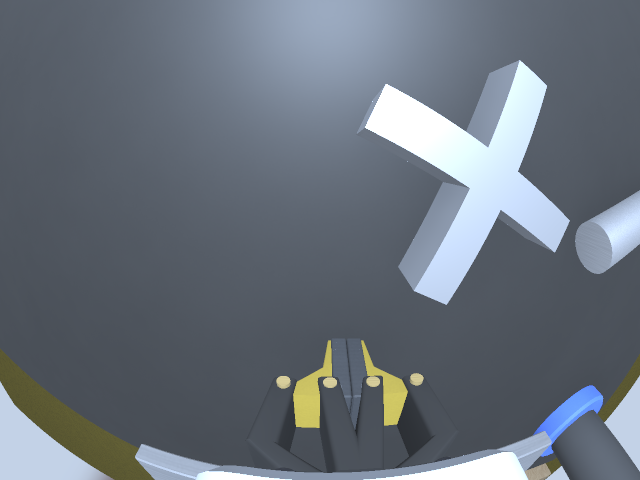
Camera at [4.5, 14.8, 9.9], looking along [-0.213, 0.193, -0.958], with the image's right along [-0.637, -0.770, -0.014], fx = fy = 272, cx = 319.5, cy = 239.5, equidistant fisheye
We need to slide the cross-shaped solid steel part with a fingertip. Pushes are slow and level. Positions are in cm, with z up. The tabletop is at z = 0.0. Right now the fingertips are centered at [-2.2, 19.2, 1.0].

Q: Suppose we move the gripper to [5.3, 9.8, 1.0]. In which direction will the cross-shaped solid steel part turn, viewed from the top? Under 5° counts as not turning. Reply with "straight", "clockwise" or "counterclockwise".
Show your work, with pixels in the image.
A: The push goes from [344, 358] to [421, 59].
In the image, it goes mostly up.
The center of mass is at [479, 176].
The push's line passes left of the center of mass.
Pushing up, left of the center of mass, turns it clockwise.
Answer: clockwise

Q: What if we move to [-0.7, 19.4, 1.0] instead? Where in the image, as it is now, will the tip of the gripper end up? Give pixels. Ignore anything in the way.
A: [318, 339]

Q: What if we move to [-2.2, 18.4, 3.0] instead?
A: [364, 383]
